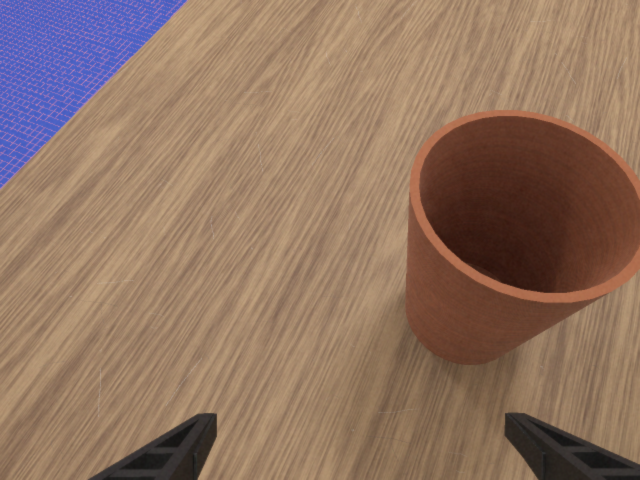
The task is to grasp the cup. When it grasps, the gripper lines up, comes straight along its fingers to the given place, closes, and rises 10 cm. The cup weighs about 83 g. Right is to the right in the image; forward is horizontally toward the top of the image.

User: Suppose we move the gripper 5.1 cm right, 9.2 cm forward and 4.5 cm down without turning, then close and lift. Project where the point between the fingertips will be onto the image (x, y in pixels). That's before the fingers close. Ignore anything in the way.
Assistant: (469, 212)

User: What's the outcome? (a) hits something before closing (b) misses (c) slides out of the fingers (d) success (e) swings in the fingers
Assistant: d

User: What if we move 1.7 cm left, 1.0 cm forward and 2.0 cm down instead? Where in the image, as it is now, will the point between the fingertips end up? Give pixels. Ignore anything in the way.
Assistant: (291, 401)

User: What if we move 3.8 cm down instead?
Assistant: (351, 452)

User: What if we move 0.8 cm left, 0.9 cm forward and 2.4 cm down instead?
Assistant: (326, 411)

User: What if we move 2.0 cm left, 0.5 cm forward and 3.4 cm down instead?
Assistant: (285, 434)

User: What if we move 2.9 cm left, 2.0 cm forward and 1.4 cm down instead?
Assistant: (248, 362)

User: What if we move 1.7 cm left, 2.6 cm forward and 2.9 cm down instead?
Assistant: (297, 357)

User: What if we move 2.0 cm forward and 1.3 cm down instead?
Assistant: (354, 358)
